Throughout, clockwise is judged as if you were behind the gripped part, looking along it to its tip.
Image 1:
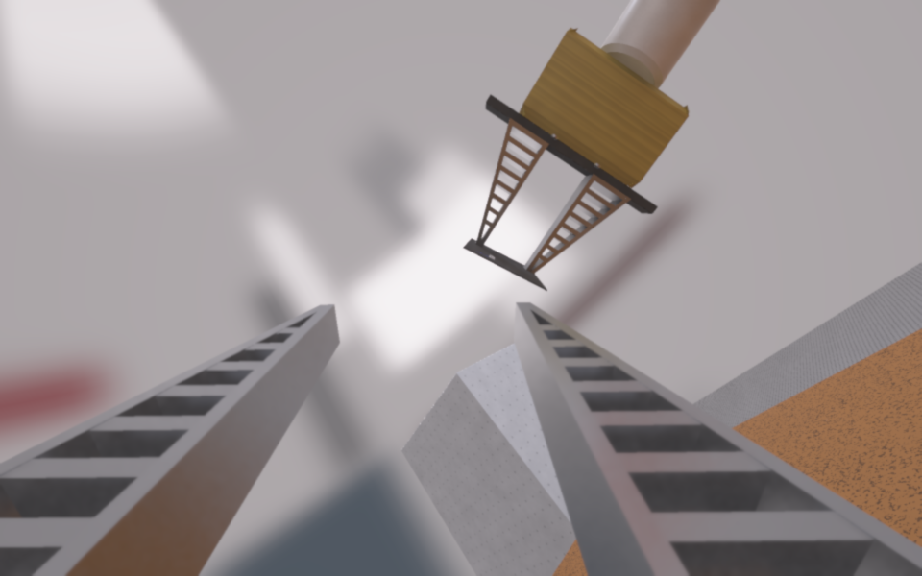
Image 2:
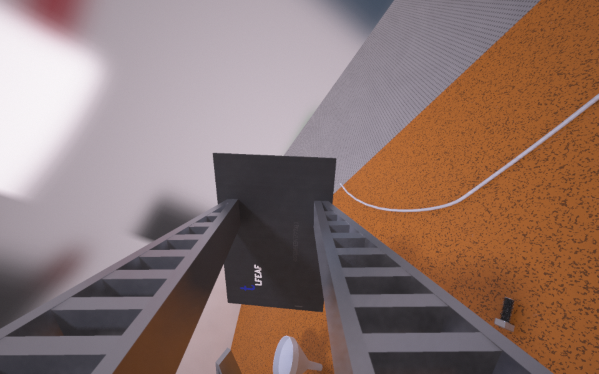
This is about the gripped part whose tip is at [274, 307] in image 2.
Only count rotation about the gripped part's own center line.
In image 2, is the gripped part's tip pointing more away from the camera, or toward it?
Away
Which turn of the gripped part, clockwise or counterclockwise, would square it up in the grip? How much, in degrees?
Counterclockwise, 5.4°
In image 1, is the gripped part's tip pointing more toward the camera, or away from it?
Toward
